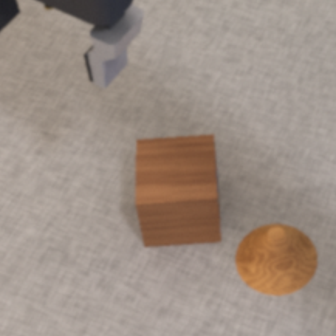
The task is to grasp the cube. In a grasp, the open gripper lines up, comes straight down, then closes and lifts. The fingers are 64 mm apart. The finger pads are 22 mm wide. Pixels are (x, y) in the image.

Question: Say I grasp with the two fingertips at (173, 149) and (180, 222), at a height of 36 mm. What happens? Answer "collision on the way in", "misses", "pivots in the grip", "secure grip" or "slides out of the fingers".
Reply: secure grip
